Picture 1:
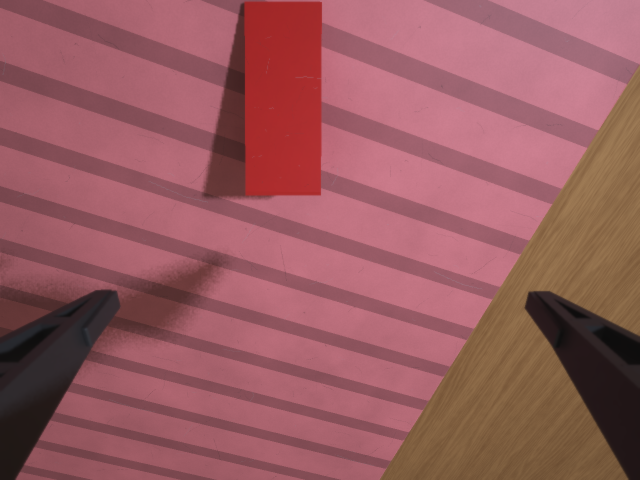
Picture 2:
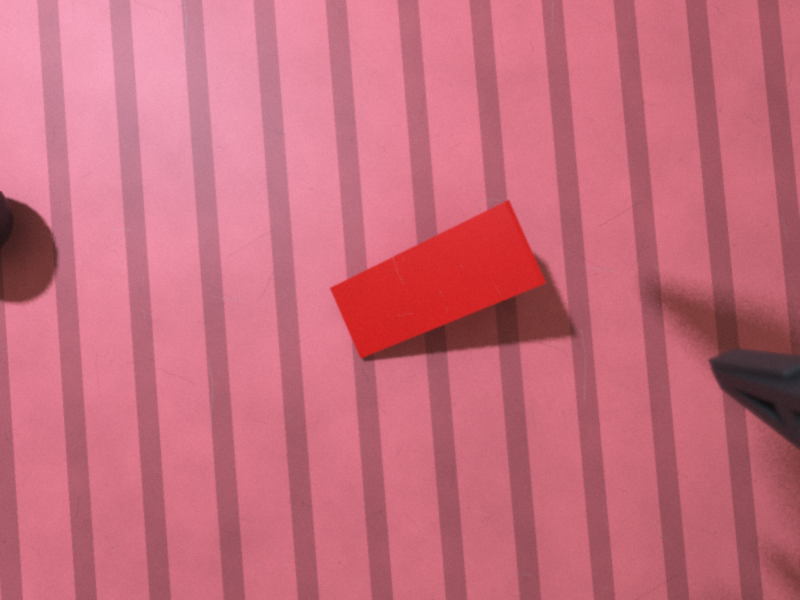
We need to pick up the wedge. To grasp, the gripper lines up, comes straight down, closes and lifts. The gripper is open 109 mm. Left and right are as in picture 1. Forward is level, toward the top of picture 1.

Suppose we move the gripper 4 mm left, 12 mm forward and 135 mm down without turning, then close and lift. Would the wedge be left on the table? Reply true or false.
false

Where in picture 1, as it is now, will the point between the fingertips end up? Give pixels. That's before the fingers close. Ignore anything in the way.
(315, 139)

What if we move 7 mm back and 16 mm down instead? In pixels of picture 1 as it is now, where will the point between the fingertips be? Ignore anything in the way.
(322, 289)

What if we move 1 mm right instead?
(324, 298)

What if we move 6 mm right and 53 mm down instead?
(338, 219)

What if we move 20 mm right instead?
(395, 299)
